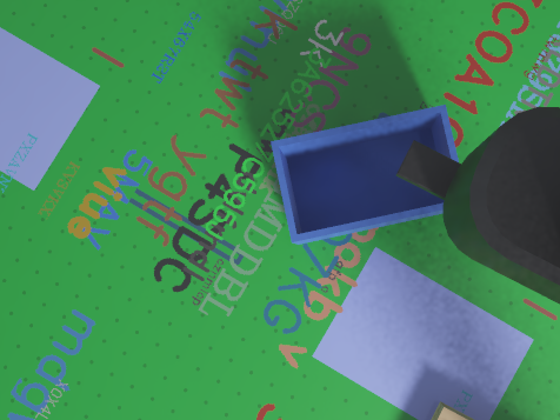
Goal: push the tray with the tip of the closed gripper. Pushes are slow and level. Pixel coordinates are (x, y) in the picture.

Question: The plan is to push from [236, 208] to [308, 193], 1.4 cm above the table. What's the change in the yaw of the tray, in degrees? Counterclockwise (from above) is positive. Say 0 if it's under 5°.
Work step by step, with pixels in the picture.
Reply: In the picture, it goes mostly right.
The center of mass is at [368, 178].
The push's line passes through the center of mass.
Pushing right, through the center of mass, slides it with almost no turn.
Answer: 0
